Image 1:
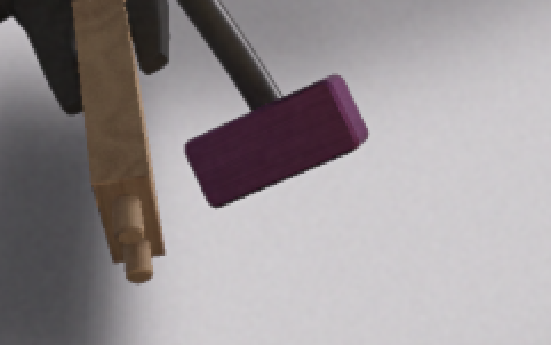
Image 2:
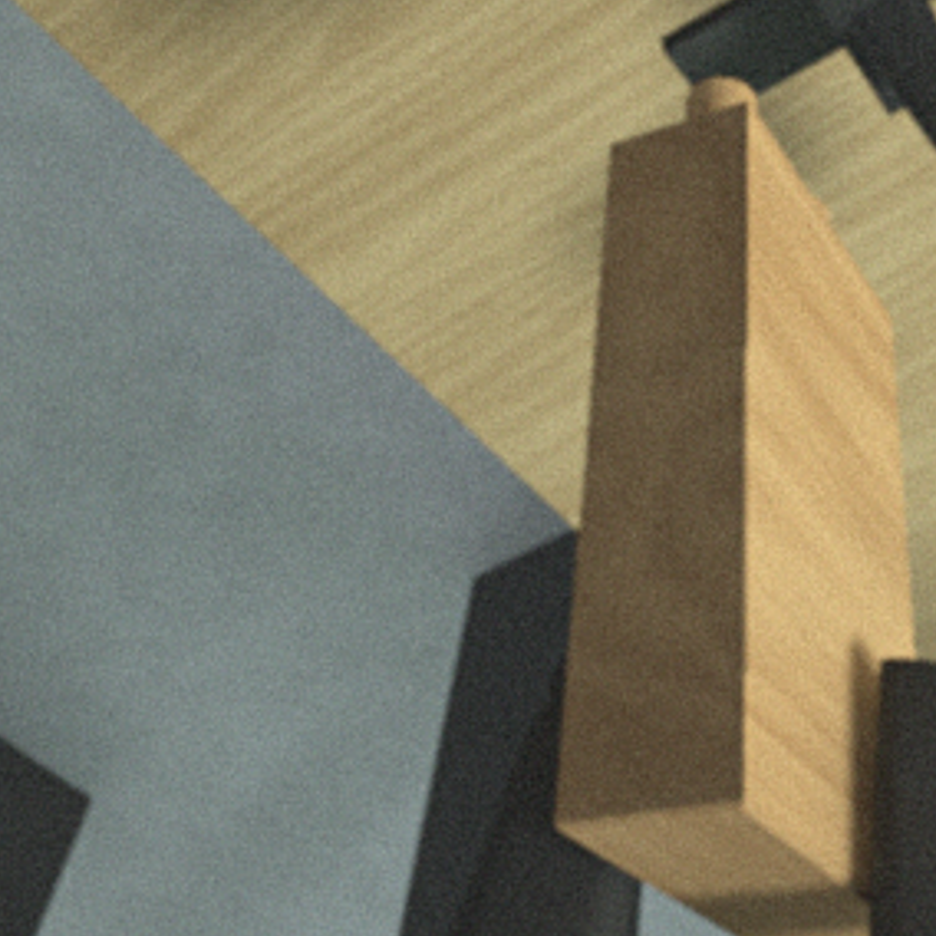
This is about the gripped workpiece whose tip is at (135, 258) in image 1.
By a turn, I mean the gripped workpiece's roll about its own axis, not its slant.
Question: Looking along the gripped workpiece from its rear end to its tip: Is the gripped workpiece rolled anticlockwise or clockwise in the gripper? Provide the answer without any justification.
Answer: anticlockwise
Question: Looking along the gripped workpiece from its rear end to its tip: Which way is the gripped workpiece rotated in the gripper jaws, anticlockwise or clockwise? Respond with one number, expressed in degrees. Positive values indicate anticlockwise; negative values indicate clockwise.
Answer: 22
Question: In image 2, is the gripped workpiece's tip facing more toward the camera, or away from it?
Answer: away
